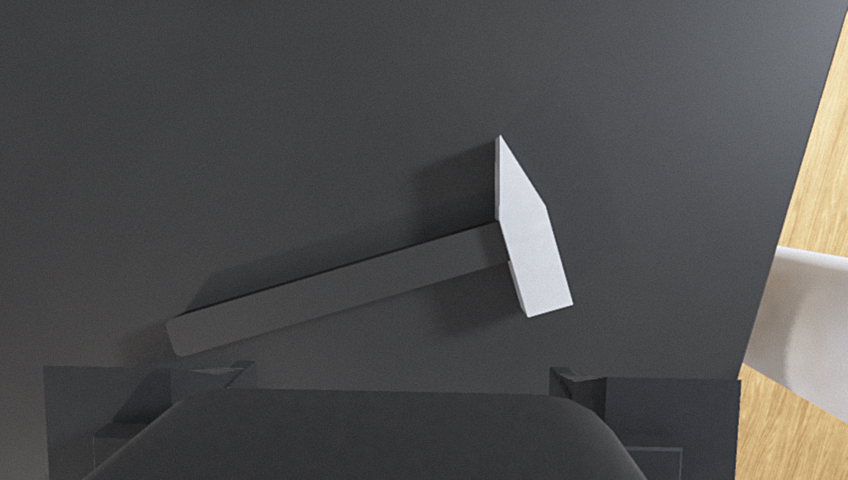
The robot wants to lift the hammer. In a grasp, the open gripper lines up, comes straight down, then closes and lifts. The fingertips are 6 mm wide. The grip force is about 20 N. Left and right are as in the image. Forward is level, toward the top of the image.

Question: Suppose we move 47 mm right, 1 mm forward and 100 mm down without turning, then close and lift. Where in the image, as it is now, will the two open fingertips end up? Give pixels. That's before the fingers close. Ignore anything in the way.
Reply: [427, 302] and [608, 305]

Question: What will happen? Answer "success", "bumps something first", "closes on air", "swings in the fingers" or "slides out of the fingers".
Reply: success
